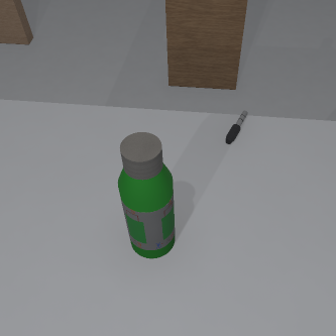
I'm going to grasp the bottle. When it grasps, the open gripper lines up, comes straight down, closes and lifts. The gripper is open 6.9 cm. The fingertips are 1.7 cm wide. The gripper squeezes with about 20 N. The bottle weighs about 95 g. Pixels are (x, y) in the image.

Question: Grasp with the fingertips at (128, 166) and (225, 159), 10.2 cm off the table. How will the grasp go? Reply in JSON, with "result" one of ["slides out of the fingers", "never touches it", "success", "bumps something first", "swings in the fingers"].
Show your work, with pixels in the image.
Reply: Way in: a finger hits the bottle at (124, 141).
Answer: {"result": "bumps something first"}
